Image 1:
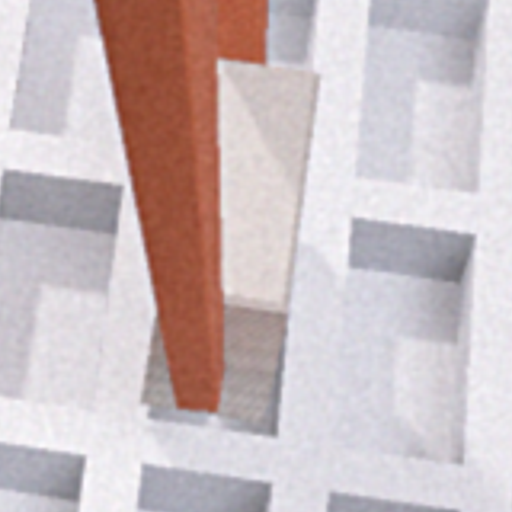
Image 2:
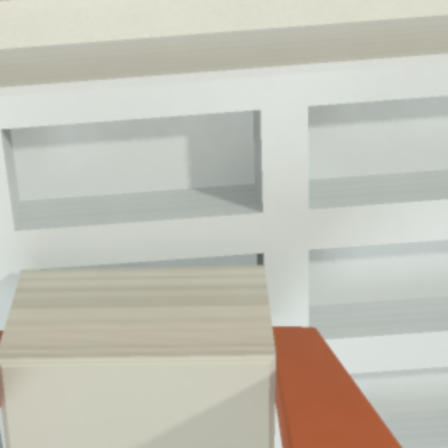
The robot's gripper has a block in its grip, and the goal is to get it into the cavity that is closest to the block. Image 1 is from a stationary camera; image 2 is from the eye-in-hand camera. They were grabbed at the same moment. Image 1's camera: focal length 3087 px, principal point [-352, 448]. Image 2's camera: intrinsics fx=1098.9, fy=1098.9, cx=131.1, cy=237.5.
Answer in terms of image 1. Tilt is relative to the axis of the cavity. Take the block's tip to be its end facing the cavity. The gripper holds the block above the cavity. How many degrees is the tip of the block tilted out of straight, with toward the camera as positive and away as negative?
-4°
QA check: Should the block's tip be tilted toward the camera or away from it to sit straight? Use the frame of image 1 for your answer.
The tip should be tilted 4° toward the camera.
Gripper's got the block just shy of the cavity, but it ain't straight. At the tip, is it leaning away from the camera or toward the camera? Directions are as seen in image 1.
Away
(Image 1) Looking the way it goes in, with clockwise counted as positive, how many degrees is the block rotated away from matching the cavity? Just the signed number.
+2
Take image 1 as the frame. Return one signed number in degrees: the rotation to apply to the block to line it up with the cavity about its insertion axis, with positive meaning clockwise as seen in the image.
-2
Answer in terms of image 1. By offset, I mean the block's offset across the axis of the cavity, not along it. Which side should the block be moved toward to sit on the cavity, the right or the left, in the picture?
right
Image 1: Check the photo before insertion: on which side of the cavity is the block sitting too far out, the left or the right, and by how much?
The left, 1.3 mm
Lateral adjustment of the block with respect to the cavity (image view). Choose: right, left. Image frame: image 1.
Right
